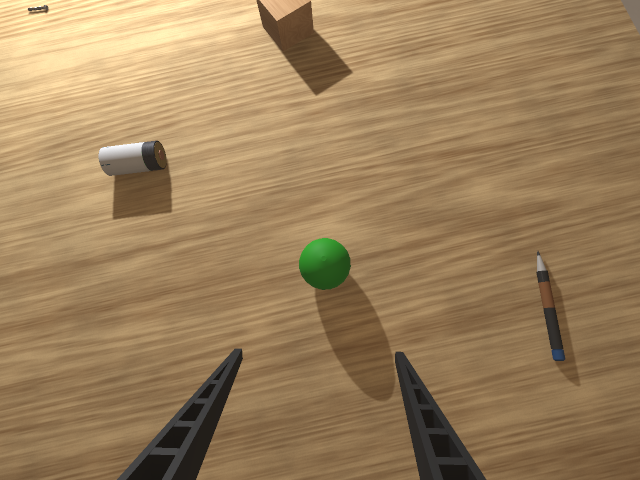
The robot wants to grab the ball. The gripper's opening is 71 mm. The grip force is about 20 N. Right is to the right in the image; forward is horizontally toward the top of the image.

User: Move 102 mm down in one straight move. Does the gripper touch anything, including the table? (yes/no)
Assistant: no

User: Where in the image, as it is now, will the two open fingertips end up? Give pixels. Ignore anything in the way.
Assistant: (277, 348) and (374, 350)
